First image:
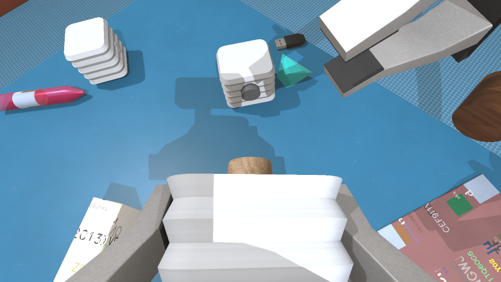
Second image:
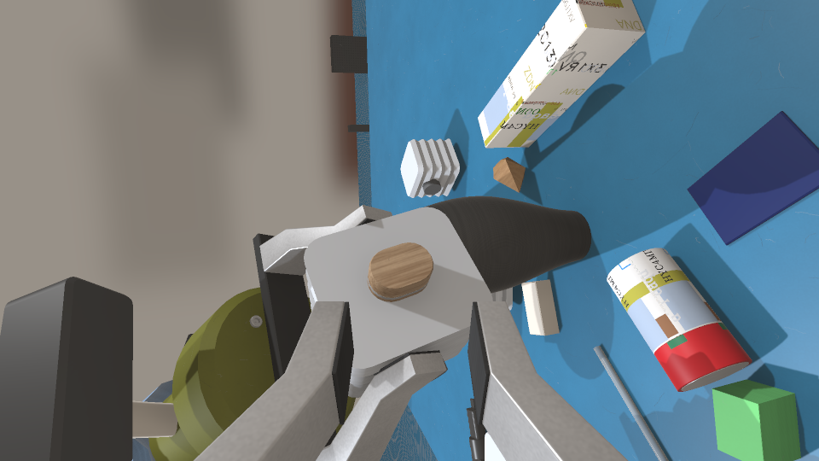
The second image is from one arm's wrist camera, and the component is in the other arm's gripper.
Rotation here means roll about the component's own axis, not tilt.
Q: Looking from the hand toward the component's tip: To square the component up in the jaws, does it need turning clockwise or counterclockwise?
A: Counterclockwise
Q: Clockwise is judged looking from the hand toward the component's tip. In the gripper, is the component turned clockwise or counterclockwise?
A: Clockwise
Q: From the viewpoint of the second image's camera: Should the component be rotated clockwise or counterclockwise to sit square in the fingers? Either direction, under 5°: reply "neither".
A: Clockwise
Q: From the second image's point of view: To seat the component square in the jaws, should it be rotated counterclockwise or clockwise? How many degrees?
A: Clockwise, 6°
